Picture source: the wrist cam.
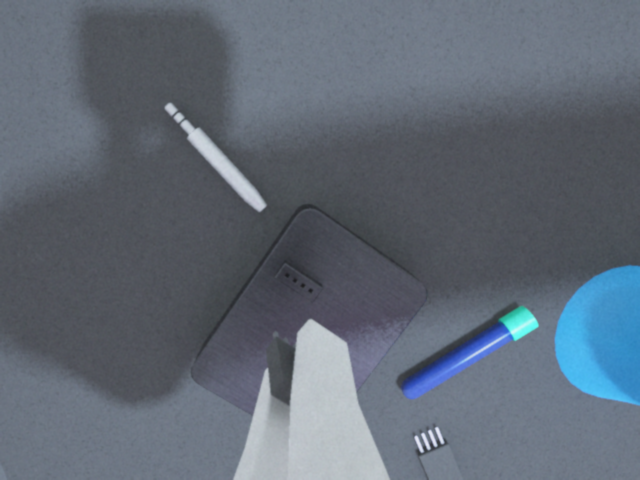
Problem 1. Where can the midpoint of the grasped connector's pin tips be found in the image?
(290, 342)
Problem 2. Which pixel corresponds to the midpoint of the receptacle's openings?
(299, 283)
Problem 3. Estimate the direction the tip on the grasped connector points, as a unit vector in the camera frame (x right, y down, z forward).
[-0.17, -0.17, 0.97]
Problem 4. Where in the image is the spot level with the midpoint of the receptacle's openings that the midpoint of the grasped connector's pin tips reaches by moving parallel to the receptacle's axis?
(290, 302)
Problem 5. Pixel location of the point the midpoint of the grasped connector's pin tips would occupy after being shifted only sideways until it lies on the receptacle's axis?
(301, 317)
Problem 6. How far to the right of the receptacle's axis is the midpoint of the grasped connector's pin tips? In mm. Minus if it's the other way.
-3.6
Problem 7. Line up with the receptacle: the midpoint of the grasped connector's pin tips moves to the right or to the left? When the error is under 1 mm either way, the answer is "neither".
Right
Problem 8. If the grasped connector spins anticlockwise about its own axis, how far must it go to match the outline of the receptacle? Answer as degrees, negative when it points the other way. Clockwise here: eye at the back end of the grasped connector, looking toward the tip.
2
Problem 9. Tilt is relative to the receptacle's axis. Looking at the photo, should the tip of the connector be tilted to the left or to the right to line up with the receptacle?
To the right.
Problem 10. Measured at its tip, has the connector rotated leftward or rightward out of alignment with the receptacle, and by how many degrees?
Leftward, 6°
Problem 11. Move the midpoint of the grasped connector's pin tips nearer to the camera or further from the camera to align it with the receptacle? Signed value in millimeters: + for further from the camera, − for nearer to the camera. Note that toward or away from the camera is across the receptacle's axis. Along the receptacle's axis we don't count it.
-7.3
